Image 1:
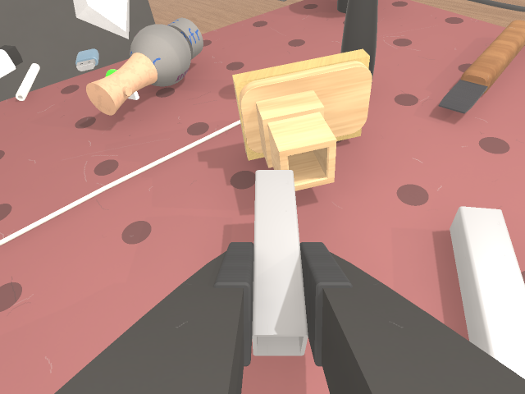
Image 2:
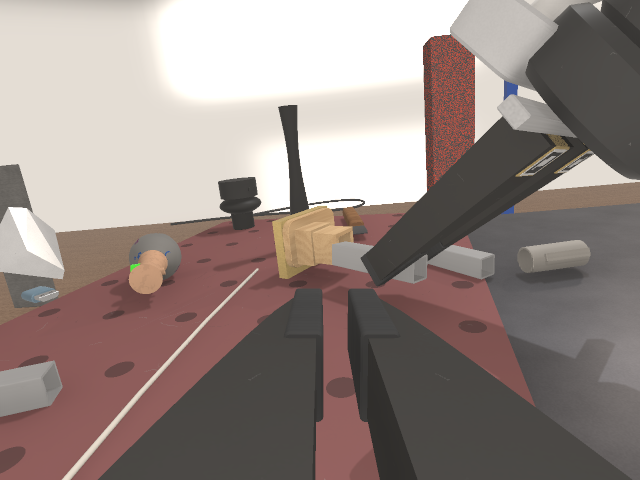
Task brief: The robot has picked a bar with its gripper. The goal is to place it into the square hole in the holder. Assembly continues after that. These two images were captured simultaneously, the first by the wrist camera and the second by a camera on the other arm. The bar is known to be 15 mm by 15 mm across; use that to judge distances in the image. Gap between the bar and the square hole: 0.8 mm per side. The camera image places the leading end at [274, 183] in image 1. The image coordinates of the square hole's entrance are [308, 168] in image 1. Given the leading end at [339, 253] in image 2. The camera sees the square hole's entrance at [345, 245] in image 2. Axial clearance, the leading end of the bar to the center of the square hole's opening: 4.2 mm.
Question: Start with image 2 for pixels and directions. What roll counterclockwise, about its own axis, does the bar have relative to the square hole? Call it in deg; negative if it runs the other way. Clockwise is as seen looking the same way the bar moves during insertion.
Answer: -6
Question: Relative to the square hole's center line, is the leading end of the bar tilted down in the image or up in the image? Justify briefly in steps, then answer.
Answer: Leading end at [339, 253]
50 mm back along its center line: [398, 264]
If it were straight, that would be at [406, 259]
The difference has a component of 5.3 px down in the image
At about 1.6 px/mm, that's 5.3 / 1.6 = 3.3 mm
Its back end leans asin(3.3 / 50) = 4° that way, so its leading end points up in the image
=> up
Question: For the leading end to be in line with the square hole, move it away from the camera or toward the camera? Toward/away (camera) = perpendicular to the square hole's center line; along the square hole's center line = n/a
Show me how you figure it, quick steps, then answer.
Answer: Image 2: leading end at [339, 253], square hole at [345, 245]
Image 1: leading end at [274, 183], square hole at [308, 168]
Let g be the gap along the axis, d the offset away from image 2's camera, and s the offset downward in image 2
s ≈ 5.7 mm
In image 2 it looks -4.0 mm out along the axis: 0.86 g + 0.51 d - 0.01 s = -4.0
In image 1 it looks -15.3 mm across the axis (right is positive): 0.8 d - 0.6 s = -15.3
Solving: g = 4.2 mm, d = -14.8 mm
=> away
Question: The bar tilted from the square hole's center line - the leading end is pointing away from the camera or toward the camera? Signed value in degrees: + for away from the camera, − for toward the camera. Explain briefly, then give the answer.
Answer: If it were straight, the bar would be seen about 58° from end-on
It's seen about 47° from end-on
Its back end leans 58 - 47 = 11° toward the camera, so its leading end points away from the camera
=> 11
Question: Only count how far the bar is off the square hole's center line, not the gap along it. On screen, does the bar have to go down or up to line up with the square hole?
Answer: Up
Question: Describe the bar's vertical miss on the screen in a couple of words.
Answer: Too far down
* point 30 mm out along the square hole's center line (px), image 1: [333, 220]
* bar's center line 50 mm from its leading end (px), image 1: [277, 295]
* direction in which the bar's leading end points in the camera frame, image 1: [0.00, -0.72, 0.70]
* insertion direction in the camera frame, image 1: [-0.21, -0.69, 0.69]
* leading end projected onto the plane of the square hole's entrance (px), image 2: [334, 252]
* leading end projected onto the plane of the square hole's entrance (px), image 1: [271, 177]
